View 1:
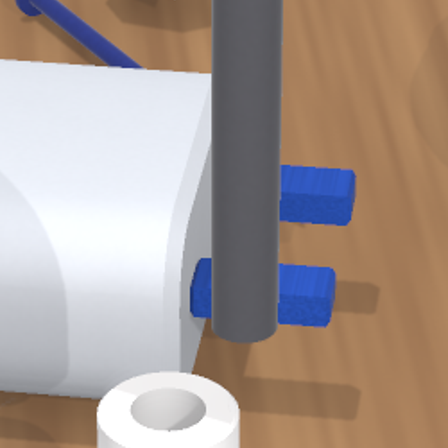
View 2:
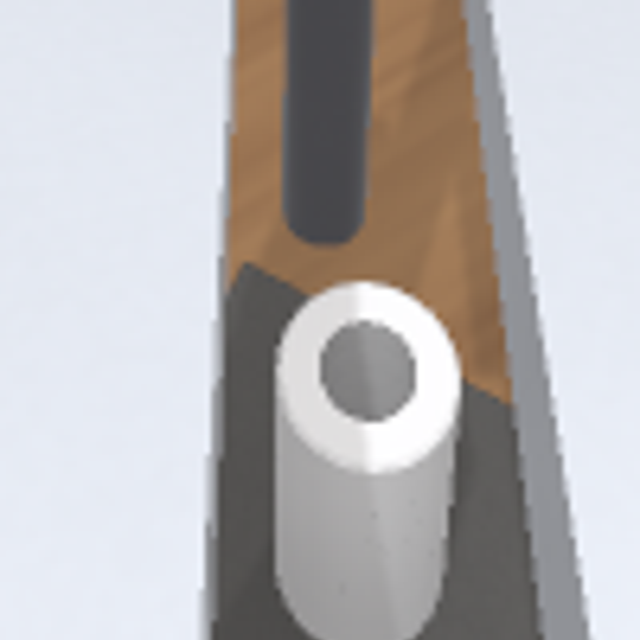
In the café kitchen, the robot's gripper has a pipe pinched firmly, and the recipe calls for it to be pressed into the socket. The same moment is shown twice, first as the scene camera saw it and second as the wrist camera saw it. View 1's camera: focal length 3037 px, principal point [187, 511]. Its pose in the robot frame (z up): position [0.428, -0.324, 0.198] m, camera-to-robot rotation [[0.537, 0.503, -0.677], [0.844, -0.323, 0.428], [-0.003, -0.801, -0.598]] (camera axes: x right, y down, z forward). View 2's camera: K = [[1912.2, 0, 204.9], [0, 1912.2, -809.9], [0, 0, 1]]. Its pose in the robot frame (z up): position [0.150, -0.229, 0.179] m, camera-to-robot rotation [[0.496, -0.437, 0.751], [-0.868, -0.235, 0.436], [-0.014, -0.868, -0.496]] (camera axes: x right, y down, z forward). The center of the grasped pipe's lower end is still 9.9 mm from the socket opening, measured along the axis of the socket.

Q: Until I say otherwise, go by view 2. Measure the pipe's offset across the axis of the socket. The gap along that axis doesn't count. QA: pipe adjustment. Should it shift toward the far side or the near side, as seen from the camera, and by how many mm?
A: Near side, 6.2 mm

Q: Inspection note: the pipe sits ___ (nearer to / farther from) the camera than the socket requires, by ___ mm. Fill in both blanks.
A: Farther from, 6.2 mm
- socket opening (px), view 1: [168, 409]
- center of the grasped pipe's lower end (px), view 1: [244, 324]
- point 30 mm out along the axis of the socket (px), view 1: [165, 135]
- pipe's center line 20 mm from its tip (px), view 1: [246, 138]
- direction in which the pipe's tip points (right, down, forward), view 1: [0.00, 0.80, 0.60]
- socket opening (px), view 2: [368, 370]
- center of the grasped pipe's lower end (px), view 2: [323, 206]
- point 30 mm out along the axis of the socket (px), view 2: [381, 117]
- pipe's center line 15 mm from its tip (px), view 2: [327, 79]
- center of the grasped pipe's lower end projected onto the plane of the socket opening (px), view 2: [321, 283]
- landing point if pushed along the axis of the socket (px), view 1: [243, 411]
